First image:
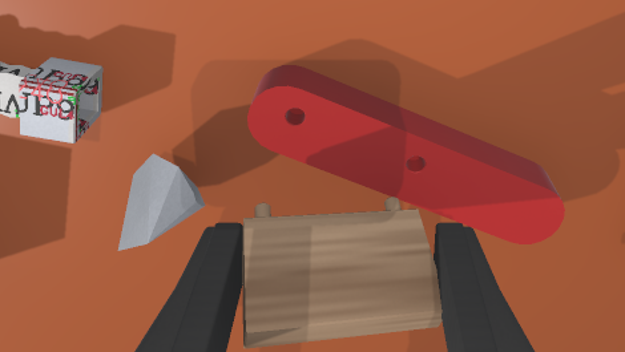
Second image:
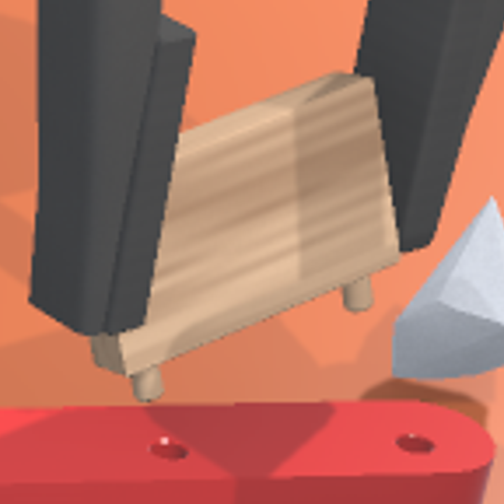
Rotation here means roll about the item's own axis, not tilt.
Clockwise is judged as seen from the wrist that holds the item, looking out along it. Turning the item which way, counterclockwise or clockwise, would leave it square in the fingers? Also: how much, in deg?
counterclockwise, 10.7°
